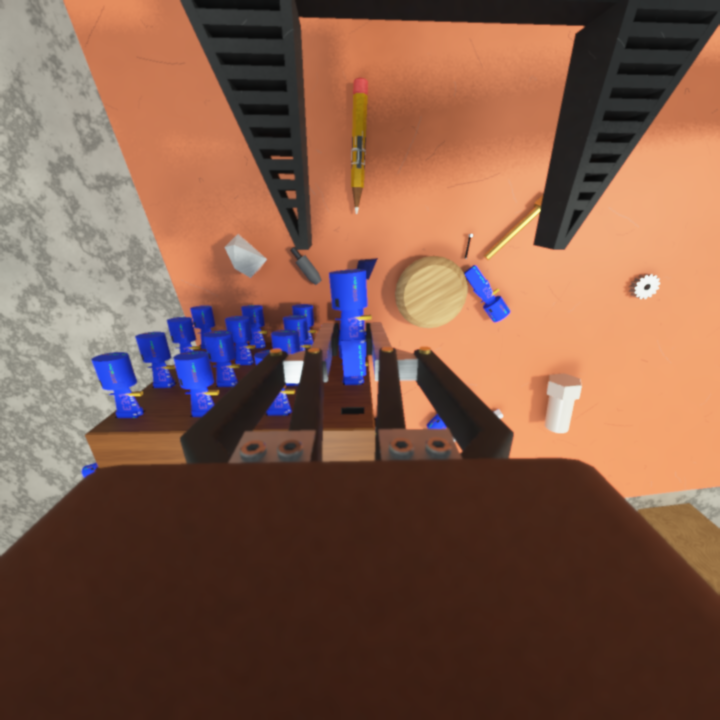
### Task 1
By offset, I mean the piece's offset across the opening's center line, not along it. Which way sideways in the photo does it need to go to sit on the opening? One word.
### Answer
left
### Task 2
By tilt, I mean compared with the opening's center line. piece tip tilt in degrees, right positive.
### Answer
3
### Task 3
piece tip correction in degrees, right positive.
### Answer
-3
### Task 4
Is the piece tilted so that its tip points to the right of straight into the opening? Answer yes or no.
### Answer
yes
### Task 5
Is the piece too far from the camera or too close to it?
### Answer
Too close to the camera, by 4.7 mm.
